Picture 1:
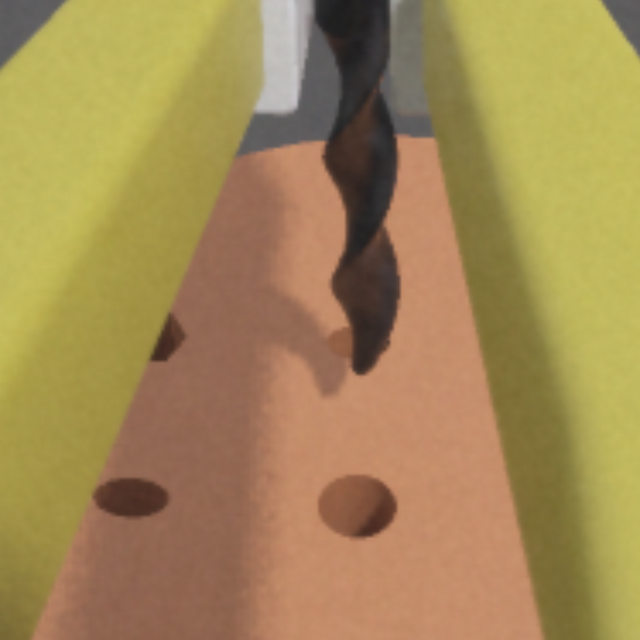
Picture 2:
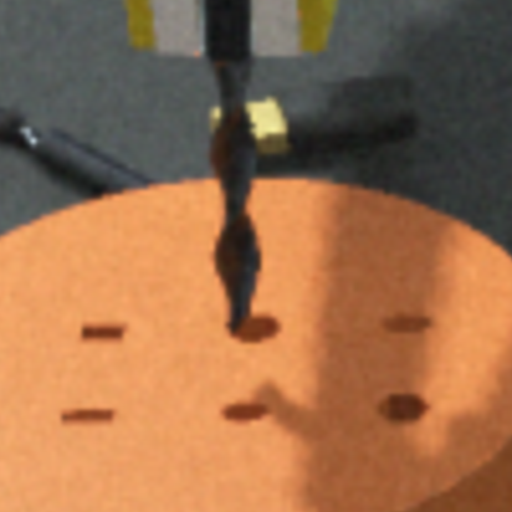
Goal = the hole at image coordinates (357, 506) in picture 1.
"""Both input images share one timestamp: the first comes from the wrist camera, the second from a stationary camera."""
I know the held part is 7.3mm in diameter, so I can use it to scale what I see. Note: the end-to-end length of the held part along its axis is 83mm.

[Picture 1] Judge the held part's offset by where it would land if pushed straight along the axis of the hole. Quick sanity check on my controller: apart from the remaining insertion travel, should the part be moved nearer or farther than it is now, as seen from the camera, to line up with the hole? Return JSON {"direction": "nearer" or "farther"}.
{"direction": "nearer"}
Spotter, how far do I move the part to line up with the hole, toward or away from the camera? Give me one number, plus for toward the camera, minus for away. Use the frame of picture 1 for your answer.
+13 mm
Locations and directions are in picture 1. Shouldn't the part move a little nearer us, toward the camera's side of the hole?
Yes
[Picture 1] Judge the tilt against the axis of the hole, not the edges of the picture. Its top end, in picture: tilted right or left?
left
